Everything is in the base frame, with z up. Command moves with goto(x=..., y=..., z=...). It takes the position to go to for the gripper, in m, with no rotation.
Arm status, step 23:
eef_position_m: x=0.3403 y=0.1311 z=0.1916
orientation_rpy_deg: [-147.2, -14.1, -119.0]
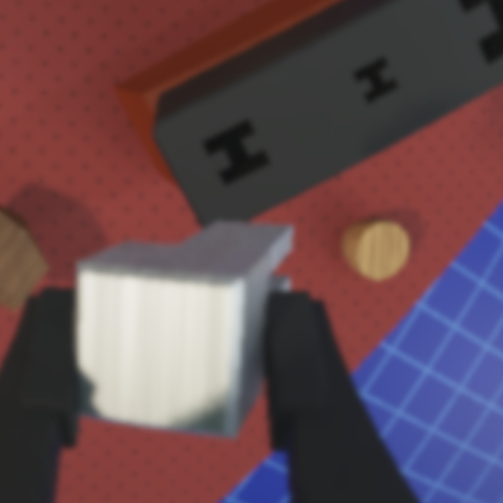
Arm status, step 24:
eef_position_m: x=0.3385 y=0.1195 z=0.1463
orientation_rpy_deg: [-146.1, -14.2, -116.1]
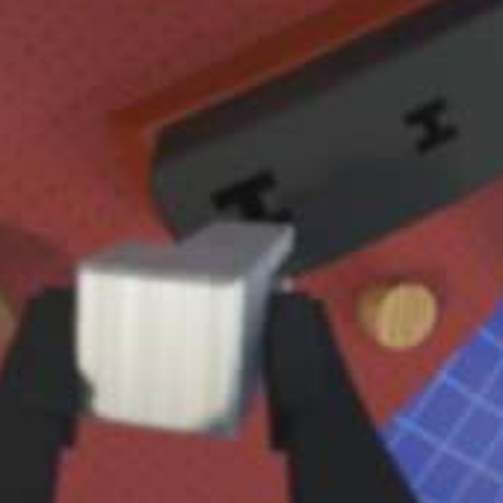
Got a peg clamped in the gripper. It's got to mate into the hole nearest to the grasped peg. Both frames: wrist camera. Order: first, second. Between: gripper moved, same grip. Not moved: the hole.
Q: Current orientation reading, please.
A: [-146.1, -14.2, -116.1]
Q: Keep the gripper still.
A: goto(x=0.3385, y=0.1195, z=0.1463)
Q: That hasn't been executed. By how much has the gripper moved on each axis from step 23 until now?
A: x=-0.0018 y=-0.0116 z=-0.0453
